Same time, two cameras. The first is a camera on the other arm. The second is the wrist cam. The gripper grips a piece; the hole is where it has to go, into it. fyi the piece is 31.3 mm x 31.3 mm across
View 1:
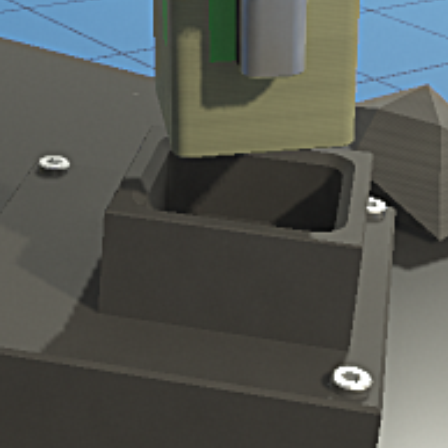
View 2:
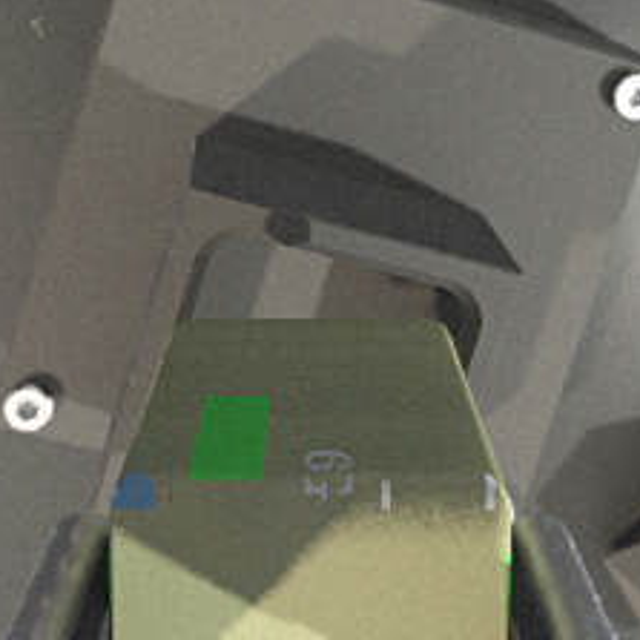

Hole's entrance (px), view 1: (247,179)
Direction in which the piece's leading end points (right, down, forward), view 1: [0.04, 0.89, 0.46]
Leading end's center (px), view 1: (249,113)
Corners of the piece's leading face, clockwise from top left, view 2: (173,320), (446,320), (446,593), (173,593)
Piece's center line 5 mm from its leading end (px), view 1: (250,88)
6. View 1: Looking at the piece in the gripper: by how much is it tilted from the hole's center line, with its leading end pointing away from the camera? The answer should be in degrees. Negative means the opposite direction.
6
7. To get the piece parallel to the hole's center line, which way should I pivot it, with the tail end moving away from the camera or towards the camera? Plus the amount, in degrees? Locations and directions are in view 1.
6° away
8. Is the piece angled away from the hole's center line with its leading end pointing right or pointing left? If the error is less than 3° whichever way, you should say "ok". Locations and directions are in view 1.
Right
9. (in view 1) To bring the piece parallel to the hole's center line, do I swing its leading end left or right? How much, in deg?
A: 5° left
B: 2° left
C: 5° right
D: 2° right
A
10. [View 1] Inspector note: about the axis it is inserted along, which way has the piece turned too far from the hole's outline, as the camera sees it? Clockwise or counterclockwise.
counterclockwise
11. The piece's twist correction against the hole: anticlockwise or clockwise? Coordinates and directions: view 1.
The twist correction is clockwise.
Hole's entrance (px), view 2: (309,393)
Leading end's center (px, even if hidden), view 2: (309,456)
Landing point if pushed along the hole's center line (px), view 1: (243,181)
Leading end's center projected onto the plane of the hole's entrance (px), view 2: (300,386)
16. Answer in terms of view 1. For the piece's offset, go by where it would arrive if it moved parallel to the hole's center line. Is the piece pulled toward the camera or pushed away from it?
pulled
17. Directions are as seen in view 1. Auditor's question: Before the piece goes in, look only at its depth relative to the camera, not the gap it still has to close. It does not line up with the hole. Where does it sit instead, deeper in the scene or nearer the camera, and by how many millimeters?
Nearer the camera, 1 mm
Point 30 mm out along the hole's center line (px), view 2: (336,587)
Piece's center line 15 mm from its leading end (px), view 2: (309,548)
